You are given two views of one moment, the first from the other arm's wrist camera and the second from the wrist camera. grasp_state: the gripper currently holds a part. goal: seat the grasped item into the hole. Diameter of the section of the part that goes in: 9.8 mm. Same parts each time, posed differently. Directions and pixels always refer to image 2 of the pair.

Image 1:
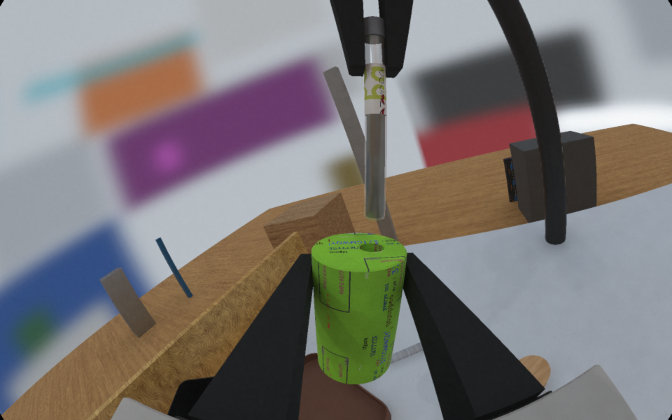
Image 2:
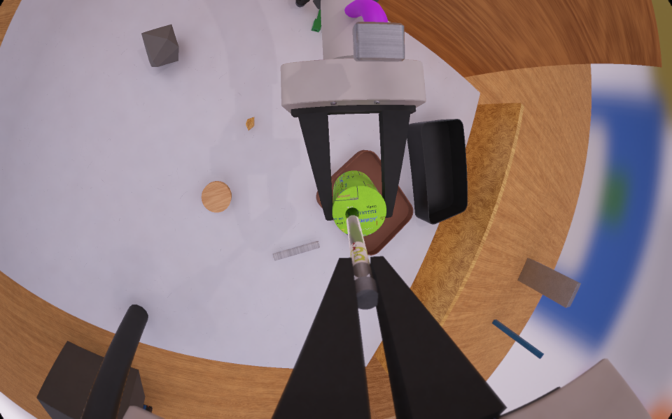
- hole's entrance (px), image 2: [352, 214]
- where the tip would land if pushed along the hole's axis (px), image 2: [351, 214]
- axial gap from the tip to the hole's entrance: 14.5 mm

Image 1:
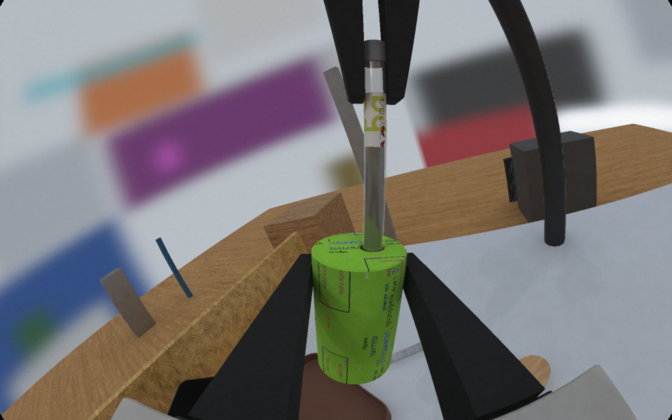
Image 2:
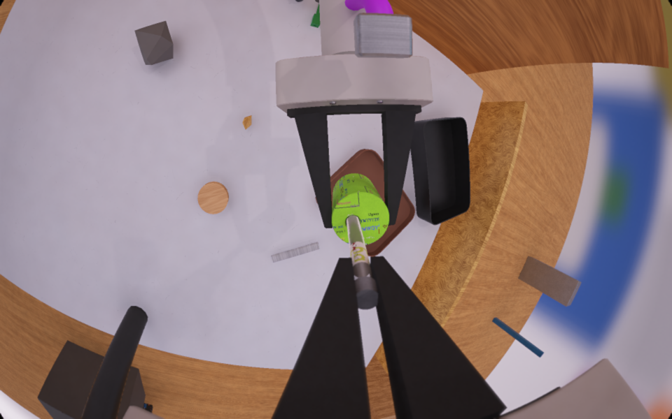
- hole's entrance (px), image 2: [352, 222]
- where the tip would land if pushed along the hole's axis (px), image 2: [352, 220]
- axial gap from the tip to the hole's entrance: 0.2 mm
